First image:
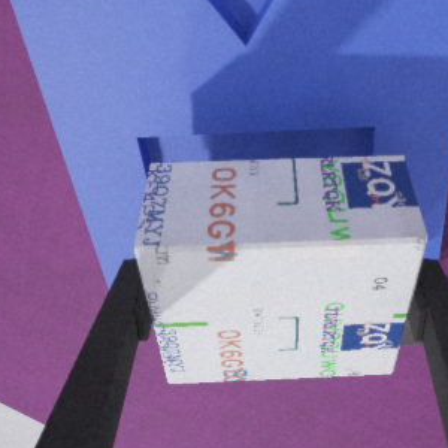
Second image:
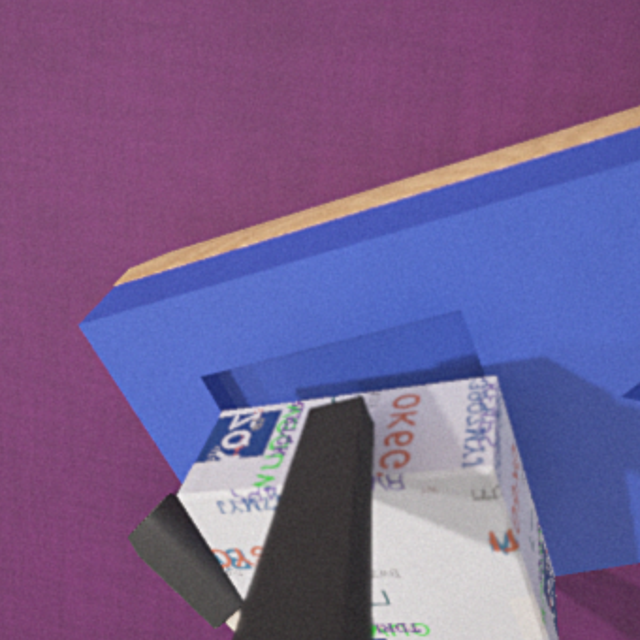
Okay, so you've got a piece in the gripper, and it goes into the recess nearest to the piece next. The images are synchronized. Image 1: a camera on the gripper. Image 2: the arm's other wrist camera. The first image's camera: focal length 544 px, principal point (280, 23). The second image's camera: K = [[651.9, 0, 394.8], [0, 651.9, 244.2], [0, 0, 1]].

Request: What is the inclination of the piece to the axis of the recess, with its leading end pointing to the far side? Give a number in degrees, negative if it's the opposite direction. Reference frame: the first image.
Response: -4.6
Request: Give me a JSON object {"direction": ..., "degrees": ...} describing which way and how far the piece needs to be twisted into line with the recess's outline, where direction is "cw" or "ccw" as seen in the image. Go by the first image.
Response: {"direction": "ccw", "degrees": 3.2}
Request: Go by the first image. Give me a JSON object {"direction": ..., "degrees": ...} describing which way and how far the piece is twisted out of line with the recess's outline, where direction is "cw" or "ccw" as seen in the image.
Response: {"direction": "cw", "degrees": 3.2}
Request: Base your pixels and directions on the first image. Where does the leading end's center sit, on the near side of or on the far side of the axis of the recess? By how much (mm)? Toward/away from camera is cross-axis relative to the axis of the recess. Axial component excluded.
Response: near side, 5 mm
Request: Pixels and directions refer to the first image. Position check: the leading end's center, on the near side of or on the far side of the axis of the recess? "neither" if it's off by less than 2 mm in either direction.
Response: near side
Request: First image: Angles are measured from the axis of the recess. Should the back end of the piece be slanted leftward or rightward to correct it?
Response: It should be slanted leftward.
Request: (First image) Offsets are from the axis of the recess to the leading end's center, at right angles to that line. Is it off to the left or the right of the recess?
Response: right
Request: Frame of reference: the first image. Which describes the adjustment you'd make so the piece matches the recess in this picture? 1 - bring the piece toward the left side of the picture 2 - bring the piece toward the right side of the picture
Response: 1
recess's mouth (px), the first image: (263, 214)
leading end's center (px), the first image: (278, 233)
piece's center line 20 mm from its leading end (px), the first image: (281, 308)
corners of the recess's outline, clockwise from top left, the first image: (136, 137), (374, 126), (368, 278), (173, 286)
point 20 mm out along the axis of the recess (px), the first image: (261, 278)
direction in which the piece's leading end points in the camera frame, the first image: [-0.04, -0.57, 0.82]
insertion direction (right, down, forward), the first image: [-0.01, -0.50, 0.87]
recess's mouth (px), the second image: (374, 449)
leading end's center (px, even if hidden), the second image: (394, 493)
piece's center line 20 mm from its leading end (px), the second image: (378, 577)
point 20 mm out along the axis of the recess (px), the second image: (363, 519)
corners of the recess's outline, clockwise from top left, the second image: (200, 376), (461, 309), (537, 517), (307, 558)
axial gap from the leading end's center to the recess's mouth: 10 mm
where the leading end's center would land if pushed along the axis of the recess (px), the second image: (398, 459)
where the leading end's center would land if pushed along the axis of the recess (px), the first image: (278, 203)
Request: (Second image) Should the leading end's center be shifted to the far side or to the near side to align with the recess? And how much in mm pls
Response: near side, 2 mm
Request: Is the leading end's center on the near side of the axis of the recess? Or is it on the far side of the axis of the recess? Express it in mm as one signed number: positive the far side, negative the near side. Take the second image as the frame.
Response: 2
